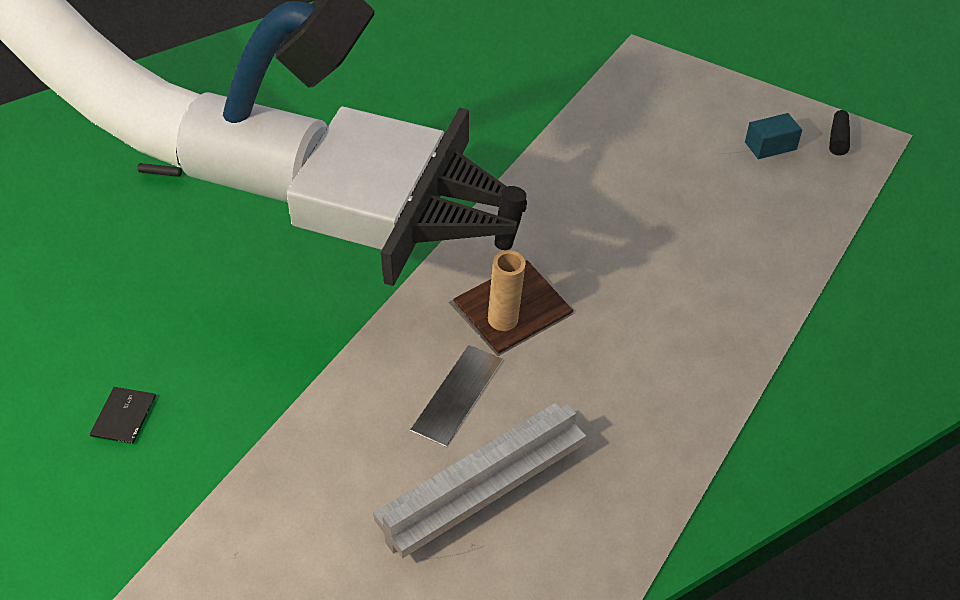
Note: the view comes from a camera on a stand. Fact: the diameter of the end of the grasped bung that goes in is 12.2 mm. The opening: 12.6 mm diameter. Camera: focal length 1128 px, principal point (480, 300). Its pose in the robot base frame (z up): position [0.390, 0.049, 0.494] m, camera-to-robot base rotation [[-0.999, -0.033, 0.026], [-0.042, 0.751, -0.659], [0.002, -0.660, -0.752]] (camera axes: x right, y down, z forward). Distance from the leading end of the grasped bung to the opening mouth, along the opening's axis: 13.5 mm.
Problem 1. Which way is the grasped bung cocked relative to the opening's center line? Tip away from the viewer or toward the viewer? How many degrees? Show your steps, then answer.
If it were straight, the grasped bung would be seen about 40° from end-on
It's seen about 51° from end-on
Its back end leans 51 - 40 = 11° away from the viewer, so its tip points toward the viewer
Answer: toward, 11°
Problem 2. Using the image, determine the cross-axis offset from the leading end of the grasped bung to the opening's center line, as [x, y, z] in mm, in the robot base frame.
[-4.1, 1.1, -0.3]
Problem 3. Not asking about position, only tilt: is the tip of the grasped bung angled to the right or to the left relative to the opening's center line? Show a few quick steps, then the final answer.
Tip at (503, 244)
30 mm back along its center line: (512, 199)
If it were straight, that would be at (507, 206)
The difference has a component of 4.8 px to the right
At about 1.98 px/mm, that's 4.8 / 1.98 = 2.4 mm
Its back end leans asin(2.4 / 30) = 5° that way, so its tip points to the left
Answer: left
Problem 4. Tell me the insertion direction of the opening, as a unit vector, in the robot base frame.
[0.05, -0.07, -1.00]
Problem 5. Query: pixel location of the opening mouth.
(509, 262)
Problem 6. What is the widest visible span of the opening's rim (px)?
24 px
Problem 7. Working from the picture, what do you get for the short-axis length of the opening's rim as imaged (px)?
18 px
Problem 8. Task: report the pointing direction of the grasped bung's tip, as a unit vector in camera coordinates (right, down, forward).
[-0.15, 0.73, 0.67]
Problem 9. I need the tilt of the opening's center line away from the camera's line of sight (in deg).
39°
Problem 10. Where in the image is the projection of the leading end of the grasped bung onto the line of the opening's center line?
(511, 246)
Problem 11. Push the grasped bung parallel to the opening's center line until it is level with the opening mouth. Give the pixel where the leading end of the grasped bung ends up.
(501, 260)
